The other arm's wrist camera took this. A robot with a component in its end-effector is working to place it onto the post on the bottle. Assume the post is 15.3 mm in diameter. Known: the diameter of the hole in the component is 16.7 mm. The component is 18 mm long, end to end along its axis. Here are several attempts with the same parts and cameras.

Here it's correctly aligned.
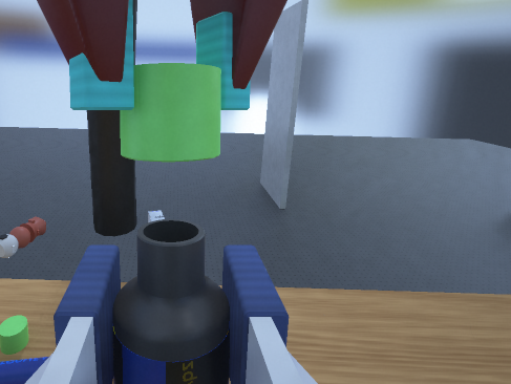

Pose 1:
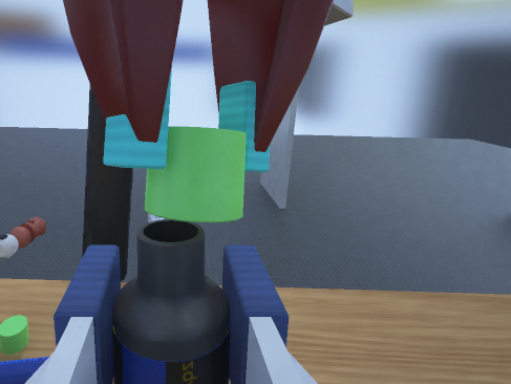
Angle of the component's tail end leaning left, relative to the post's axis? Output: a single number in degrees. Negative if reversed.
-3

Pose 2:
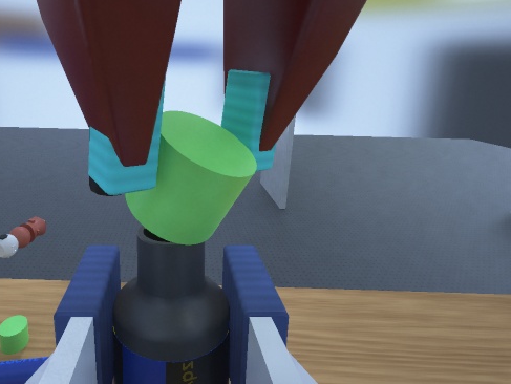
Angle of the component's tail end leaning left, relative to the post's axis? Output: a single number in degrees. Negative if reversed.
-24
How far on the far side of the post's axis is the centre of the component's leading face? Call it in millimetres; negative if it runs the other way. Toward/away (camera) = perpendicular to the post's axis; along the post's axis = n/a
-0.2

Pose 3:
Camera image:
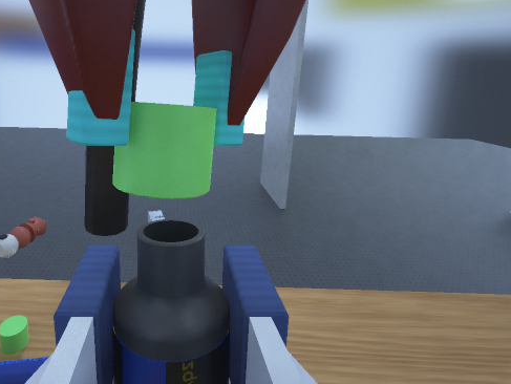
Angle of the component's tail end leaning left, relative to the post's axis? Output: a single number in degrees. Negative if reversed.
-4
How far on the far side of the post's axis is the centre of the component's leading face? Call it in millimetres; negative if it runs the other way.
1.0

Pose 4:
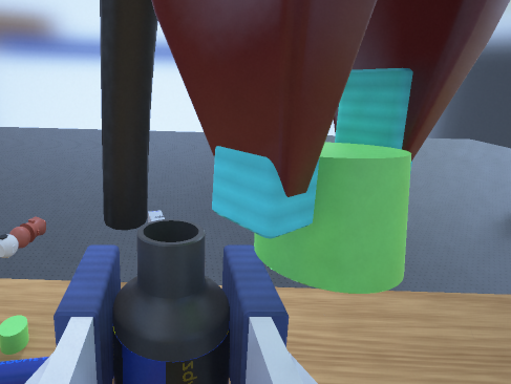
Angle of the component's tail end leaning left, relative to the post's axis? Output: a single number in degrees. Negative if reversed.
0
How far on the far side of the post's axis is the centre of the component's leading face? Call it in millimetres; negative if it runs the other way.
-12.1

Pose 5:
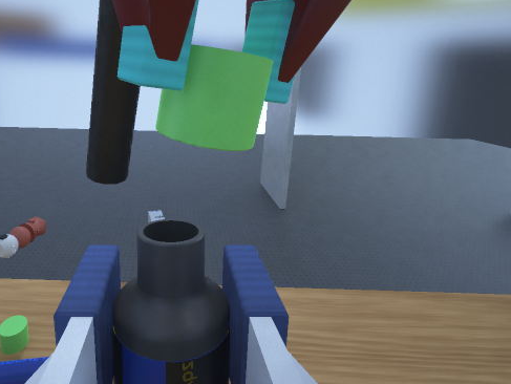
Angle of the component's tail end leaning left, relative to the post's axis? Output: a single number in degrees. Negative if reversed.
-10
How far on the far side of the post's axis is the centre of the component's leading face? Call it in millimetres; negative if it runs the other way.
1.0

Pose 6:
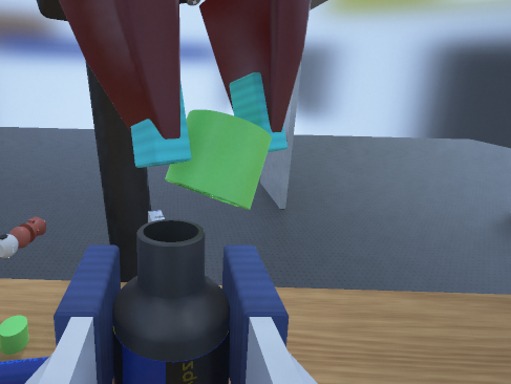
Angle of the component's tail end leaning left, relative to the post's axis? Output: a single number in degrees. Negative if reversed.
-19
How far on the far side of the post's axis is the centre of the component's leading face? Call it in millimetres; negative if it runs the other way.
7.2

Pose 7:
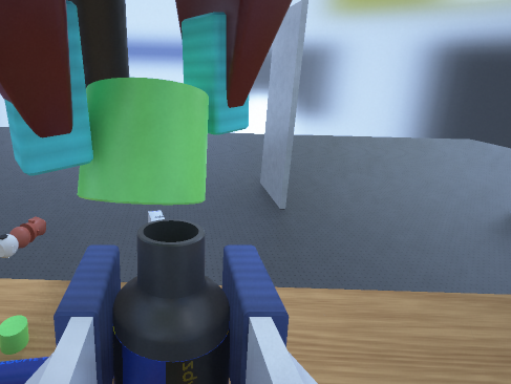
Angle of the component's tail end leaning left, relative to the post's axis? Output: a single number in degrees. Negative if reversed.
-4
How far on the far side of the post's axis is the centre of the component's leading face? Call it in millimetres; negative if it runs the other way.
-14.5
